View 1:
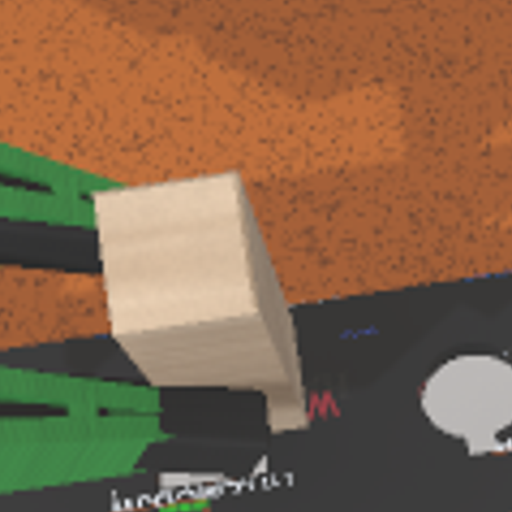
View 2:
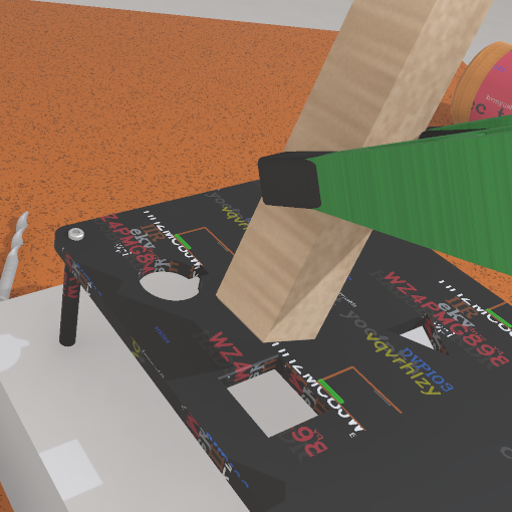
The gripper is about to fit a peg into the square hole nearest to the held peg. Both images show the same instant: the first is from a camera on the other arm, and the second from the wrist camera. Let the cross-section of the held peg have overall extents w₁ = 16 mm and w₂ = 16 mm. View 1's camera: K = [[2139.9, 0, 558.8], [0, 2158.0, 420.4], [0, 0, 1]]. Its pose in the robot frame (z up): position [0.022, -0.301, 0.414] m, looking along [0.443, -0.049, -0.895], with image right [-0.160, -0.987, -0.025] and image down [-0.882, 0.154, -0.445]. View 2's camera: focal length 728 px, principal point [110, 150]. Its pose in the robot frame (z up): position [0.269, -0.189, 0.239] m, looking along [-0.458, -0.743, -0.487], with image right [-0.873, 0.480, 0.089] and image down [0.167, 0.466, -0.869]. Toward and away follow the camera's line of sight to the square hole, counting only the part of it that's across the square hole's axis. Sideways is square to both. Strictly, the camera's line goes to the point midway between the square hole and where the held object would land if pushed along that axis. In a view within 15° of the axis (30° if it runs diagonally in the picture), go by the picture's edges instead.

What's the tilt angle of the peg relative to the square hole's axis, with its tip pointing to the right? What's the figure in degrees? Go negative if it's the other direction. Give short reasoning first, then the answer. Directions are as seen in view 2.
Tip at [263, 318]
50 mm back along its center line: [369, 107]
If it were straight, that would be at [316, 110]
The difference has a component of 50.5 px to the right
At about 5.56 px/mm, that's 50.5 / 5.56 = 9.1 mm
Its top leans asin(9.1 / 50) = 10° that way, so its tip points to the left
Answer: -10
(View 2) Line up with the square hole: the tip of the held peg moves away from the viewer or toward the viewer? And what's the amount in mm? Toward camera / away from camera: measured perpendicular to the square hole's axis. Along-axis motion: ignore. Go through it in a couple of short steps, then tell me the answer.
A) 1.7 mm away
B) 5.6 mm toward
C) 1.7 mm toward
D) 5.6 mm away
View 2: tip at [263, 318], square hole at [273, 393]
View 1: tip at [246, 382], square hole at [207, 431]
Let g be the gap along the axis, d the offset away from view 2's camera, and s the offset to the right in view 2
s ≈ -6.0 mm
In view 2 it looks 13.9 mm out along the axis: 0.71 g + 0.7 d + 0.02 s = 13.9
In view 1 it looks 4.6 mm out along the axis: 0.47 g - 0.79 d - 0.39 s = 4.6
Solving: g = 14.2 mm, d = 5.6 mm
Answer: B
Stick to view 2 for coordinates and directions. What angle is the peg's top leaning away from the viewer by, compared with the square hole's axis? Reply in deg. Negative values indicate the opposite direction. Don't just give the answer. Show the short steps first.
If it were straight, the peg would be seen about 50° from end-on
It's seen about 66° from end-on
Its top leans 66 - 50 = 16° away from the viewer, so its tip points toward the viewer
Answer: 16
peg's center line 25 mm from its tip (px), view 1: [229, 350]
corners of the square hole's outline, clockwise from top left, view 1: [149, 391], [256, 374], [267, 471], [157, 488]
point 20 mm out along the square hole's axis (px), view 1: [184, 369]
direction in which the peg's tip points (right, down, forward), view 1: [-0.05, 0.15, 0.99]
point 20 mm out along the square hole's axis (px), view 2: [293, 323]
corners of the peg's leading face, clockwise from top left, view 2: [218, 298], [264, 297], [310, 339], [262, 342]
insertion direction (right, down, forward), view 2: [-0.09, 0.87, 0.49]
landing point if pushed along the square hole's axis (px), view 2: [251, 366]
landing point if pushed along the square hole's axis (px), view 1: [261, 425]
